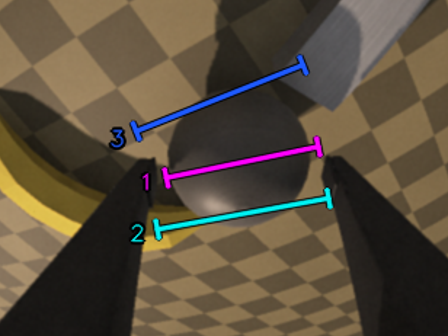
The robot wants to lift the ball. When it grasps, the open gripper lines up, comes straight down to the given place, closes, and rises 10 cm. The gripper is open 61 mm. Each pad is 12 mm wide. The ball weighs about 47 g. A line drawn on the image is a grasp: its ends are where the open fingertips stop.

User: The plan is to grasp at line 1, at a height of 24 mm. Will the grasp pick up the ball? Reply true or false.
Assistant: true
